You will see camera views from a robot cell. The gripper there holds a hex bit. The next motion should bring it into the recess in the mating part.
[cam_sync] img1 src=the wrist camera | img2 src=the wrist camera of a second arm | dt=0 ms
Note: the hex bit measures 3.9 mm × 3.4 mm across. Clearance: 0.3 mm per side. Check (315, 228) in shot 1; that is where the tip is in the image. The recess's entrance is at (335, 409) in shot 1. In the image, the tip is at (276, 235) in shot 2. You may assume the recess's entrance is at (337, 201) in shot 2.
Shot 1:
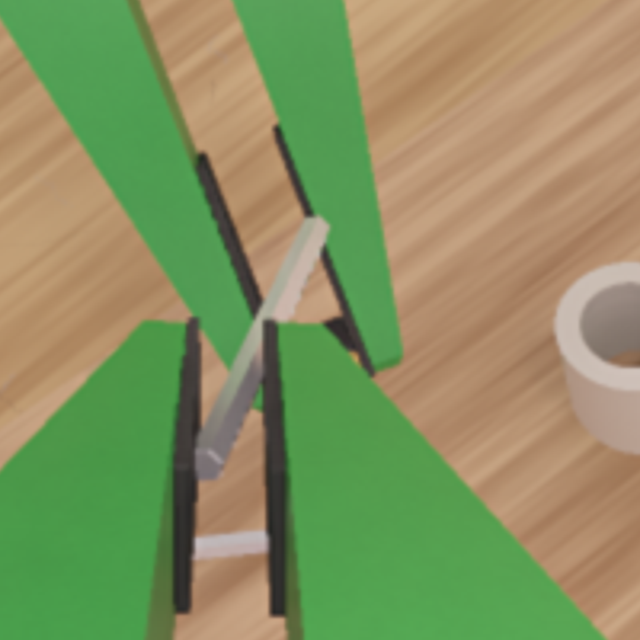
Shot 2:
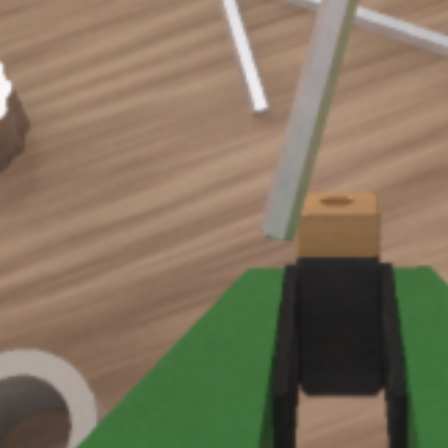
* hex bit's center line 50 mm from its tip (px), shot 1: (230, 411)
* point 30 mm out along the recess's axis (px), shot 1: (358, 501)
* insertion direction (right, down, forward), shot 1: [0.04, -0.09, 0.99]
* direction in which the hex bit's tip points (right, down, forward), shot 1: [0.29, -0.24, 0.93]
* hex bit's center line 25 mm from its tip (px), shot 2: (337, 10)
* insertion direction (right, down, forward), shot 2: [0.03, 0.99, 0.11]
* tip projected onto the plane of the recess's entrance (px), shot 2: (277, 262)
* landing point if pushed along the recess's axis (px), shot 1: (314, 223)
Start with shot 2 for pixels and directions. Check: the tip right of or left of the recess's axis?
left
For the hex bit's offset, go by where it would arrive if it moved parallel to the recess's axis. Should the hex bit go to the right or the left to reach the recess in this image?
The right
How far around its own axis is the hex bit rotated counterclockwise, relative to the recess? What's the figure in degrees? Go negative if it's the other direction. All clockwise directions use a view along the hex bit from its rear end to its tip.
-6.3
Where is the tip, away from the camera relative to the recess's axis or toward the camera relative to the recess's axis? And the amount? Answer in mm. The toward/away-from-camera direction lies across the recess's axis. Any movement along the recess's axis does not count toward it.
toward, 25.1 mm
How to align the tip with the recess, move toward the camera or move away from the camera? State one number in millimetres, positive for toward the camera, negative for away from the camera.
-25.1
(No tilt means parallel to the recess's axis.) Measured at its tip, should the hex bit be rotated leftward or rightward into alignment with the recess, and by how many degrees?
Rightward, 16.5°
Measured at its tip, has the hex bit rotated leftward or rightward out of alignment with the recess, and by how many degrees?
Leftward, 16.5°
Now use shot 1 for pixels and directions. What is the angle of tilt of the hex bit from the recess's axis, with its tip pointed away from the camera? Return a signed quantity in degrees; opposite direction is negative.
-4.8
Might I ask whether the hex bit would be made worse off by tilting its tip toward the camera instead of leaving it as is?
Yes
